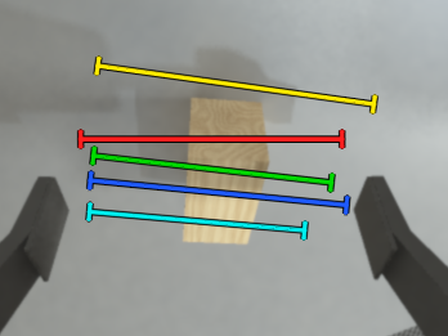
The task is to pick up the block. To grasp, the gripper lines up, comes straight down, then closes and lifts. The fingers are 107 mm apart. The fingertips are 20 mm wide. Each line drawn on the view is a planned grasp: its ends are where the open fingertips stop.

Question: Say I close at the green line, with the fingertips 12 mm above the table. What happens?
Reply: It's held firmly, and lifts cleanly.
